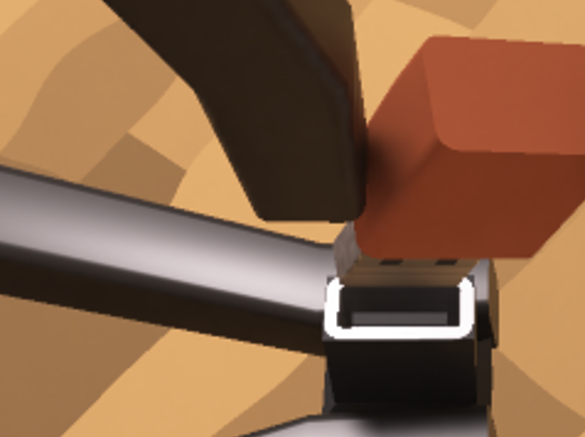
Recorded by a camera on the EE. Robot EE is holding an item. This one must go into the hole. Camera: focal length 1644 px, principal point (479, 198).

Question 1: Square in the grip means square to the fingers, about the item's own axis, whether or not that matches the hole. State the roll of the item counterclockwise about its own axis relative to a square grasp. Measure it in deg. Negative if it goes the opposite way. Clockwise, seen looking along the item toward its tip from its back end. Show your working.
Across its tip, its midline runs from (334, 264) to (455, 265)
Square in the fingers, that would run from (334, 253) to (456, 275)
So it's rolled about 10° counterclockwise
Answer: +10
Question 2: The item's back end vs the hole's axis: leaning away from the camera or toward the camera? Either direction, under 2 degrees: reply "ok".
Toward
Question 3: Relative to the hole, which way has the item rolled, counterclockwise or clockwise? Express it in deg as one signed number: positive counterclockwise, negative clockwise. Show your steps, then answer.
Across its tip, its midline runs from (334, 264) to (455, 265)
Matched to the hole, that would run from (334, 252) to (456, 276)
So it's rolled about 12° counterclockwise
Answer: +12
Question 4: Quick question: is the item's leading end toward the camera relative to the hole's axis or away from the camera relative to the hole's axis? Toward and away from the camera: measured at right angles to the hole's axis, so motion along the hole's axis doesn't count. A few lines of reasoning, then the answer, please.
Tip at (395, 264), hole at (399, 307)
Gap along the axis ≈ 14.2 mm
Pushed straight in, it lands at (404, 343)
Its miss has a component of 36.5 px toward the camera
Scale that way ≈ 8.46 px/mm
Offset = 36.5 / 8.46 = 4.3 mm
Answer: Toward
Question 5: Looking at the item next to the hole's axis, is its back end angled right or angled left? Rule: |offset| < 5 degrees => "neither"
Right
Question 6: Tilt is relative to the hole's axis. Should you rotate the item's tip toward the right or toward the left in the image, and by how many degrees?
Toward the right, 22°
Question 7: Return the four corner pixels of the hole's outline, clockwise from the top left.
(339, 286), (461, 285), (460, 328), (336, 328)
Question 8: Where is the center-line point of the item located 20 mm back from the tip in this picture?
(473, 164)
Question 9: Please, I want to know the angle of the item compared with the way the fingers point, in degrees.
22
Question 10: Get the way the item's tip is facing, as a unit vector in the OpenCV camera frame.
[-0.36, 0.45, 0.82]
